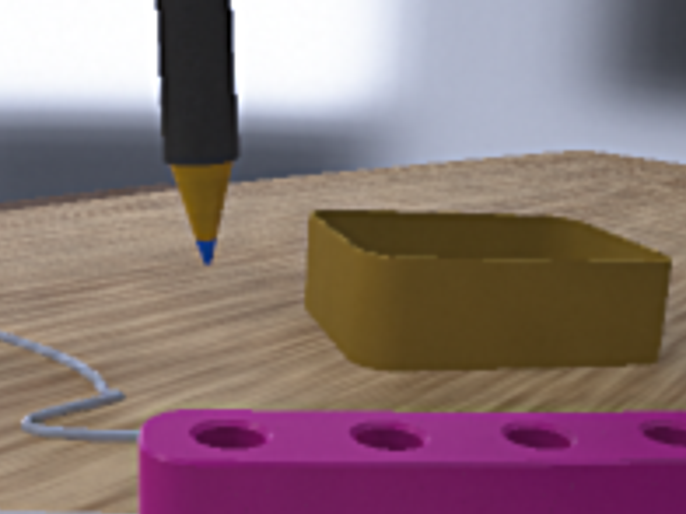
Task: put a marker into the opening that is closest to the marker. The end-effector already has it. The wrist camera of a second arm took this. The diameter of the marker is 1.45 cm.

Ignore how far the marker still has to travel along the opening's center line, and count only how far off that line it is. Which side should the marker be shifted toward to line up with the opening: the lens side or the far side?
the far side

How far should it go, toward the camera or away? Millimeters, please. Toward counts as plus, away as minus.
-6.4 mm

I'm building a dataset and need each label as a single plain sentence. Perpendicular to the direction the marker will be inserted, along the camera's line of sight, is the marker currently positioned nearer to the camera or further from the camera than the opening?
It is positioned nearer to the camera.

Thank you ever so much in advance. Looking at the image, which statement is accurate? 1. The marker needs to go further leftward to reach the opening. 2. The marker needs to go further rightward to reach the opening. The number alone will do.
2

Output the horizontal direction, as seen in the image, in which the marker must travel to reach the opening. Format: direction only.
right

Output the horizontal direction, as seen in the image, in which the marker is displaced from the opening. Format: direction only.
left

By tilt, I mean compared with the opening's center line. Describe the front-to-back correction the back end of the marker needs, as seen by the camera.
Leaning away from the camera

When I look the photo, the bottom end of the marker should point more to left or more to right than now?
left

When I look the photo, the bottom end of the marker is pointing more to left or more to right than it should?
right
